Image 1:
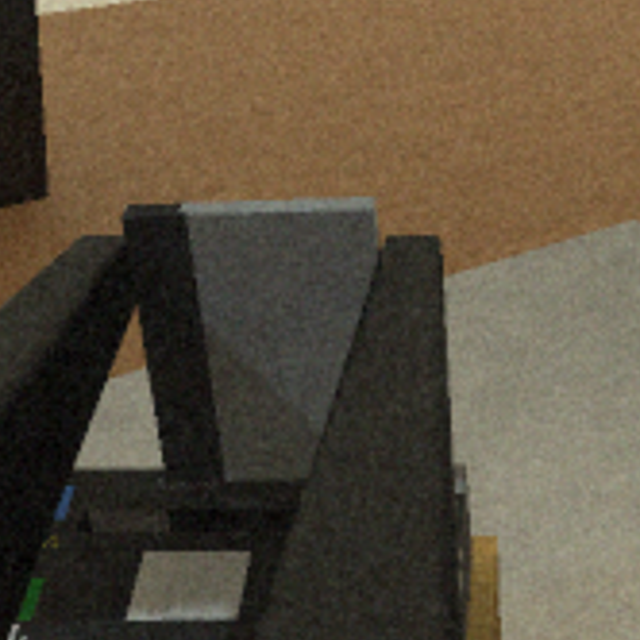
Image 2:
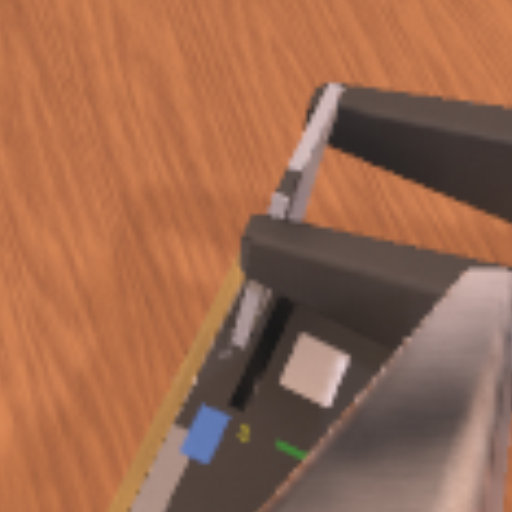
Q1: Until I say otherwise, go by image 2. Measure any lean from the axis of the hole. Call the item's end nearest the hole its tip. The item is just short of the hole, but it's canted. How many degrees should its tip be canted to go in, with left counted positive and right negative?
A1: +8°
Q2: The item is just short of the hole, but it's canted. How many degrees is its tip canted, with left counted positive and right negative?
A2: -8°
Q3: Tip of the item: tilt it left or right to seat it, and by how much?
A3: Left by 8°
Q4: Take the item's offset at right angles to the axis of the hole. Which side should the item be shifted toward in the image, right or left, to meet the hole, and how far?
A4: Right, 4.2 mm
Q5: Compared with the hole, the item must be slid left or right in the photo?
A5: Right
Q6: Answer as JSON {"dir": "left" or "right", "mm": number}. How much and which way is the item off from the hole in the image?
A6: {"dir": "left", "mm": 4.2}
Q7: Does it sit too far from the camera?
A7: Yes.
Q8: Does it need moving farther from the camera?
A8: No.
